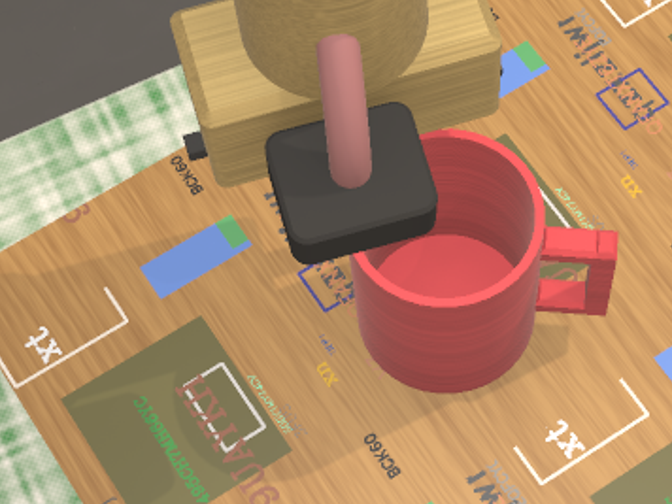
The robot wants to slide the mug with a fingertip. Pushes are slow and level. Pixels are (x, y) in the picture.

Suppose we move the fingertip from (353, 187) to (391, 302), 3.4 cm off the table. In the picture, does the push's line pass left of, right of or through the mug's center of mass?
Left of it

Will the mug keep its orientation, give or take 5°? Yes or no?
No
